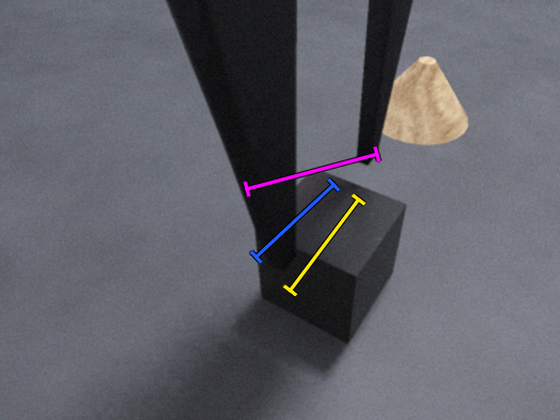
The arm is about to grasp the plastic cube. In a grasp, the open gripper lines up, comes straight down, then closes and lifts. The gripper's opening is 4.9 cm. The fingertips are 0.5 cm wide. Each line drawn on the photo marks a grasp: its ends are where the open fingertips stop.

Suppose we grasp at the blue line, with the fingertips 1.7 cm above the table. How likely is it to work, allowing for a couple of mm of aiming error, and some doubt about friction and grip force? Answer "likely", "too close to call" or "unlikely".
unlikely
